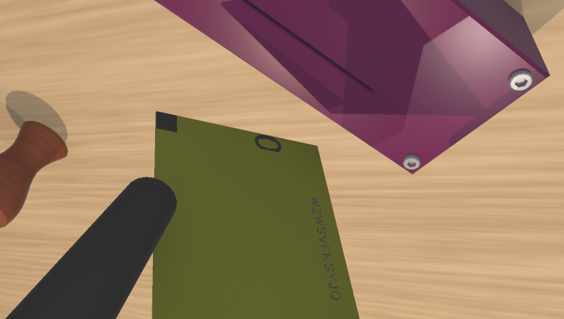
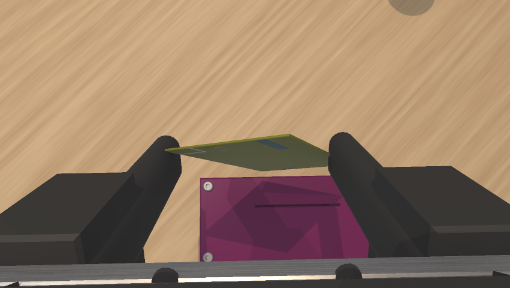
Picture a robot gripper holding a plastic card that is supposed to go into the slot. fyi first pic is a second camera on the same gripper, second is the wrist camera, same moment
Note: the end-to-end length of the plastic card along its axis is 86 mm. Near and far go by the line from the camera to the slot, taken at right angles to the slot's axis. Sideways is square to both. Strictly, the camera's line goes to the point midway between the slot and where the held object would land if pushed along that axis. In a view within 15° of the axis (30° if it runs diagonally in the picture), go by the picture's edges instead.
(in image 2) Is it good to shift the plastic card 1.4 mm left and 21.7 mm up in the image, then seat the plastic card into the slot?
No. That move goes the wrong way. Tilt the plastic card's tail end 28° right, pivoting on its tip. Move the plastic card 1.4 mm left and 21.7 mm down in the image. Then push it straight in.
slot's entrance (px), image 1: (305, 44)
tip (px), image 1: (245, 130)
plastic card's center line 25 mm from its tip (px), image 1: (254, 203)
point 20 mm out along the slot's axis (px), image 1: (290, 76)
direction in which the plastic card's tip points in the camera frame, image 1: [-0.16, -0.84, 0.52]
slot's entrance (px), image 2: (297, 205)
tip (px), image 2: (303, 167)
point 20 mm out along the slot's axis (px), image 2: (300, 205)
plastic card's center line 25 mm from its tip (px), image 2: (286, 162)
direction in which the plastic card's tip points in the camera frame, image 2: [0.47, 0.15, 0.87]
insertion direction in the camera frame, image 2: [0.00, 0.16, 0.99]
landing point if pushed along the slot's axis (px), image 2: (298, 171)
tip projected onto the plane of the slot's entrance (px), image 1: (268, 86)
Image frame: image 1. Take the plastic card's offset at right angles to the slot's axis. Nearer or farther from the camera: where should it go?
nearer
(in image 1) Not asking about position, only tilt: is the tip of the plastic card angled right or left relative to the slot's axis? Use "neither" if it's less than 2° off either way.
left
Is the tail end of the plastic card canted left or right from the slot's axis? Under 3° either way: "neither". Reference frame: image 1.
right
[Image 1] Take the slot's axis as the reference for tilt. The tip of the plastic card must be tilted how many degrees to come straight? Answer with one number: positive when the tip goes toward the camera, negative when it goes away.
-6°
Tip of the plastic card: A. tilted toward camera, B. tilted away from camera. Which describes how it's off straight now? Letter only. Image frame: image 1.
A
